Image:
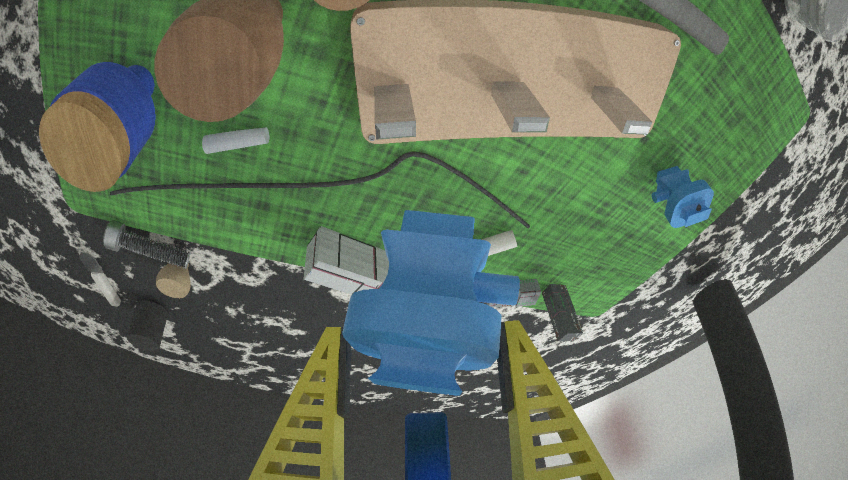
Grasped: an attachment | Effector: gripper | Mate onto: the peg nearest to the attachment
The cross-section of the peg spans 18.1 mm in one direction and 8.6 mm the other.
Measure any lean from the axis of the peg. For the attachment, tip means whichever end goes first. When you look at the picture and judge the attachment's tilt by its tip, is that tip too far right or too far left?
The tip is too far right.
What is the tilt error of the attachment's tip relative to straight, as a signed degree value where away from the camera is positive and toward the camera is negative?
-11°
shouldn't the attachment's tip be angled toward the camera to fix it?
no
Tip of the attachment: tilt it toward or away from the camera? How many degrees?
Away, 11°
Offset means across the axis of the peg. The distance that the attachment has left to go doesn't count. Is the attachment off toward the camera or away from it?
away
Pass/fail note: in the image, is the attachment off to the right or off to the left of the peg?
Off to the right
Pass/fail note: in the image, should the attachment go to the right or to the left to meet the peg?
To the left
